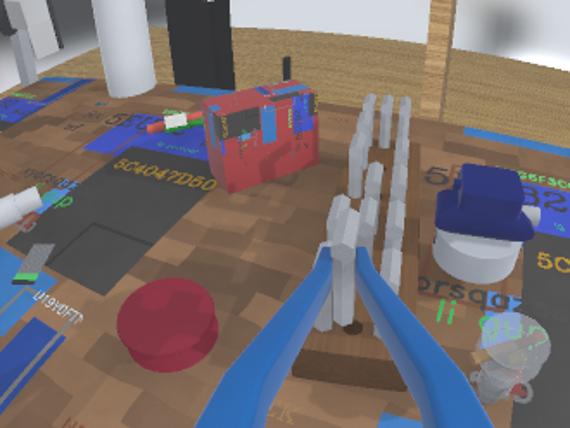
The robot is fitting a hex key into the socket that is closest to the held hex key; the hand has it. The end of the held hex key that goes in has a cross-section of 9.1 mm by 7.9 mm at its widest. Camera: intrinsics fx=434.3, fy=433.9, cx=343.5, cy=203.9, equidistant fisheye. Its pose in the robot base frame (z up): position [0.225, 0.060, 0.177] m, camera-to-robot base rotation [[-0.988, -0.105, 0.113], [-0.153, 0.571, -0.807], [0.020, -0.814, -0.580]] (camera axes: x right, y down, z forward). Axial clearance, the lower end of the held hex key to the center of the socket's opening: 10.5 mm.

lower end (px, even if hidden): [344, 318]
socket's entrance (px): [353, 327]
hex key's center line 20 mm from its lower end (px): [344, 286]
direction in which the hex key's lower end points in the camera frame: [0.00, 0.79, 0.61]
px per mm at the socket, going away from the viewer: 1.8
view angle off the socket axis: 38°
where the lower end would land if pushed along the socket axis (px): [343, 333]
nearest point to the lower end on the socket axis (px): [353, 312]
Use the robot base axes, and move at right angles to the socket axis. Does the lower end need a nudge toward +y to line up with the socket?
no
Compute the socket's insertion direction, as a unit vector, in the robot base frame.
[0.00, 0.00, -1.00]
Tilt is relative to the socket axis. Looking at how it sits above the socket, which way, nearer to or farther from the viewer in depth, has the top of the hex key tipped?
Toward the viewer
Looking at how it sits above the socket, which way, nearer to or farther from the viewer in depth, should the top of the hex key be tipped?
Away from the viewer
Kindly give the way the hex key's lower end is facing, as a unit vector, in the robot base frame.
[-0.01, -0.04, -1.00]
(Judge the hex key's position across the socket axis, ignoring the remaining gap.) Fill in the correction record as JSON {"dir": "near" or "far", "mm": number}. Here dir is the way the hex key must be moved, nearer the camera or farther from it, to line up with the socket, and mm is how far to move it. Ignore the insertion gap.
{"dir": "far", "mm": 4}
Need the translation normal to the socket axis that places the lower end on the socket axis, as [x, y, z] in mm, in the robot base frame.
[-3.6, -4.1, 0.0]
